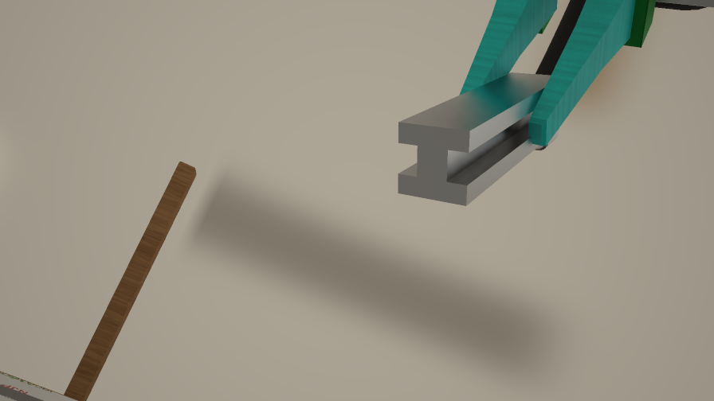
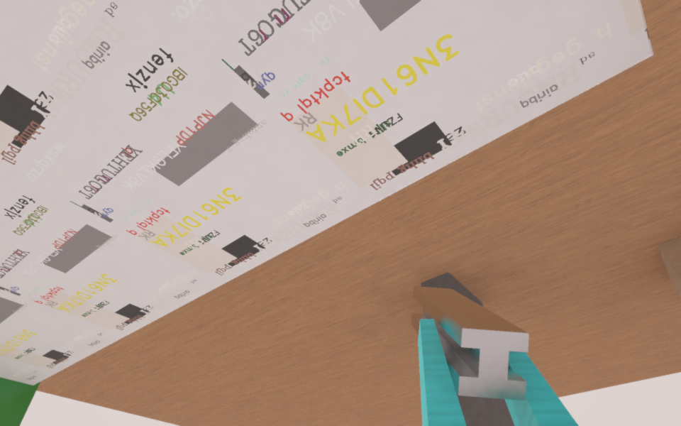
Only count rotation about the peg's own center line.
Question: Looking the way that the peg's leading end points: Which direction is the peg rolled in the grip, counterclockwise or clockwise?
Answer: Clockwise
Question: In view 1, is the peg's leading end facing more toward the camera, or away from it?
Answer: Toward
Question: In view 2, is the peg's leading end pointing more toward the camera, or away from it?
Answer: Away
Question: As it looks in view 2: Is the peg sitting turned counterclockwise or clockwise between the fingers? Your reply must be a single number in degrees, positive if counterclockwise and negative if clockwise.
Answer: -5.5
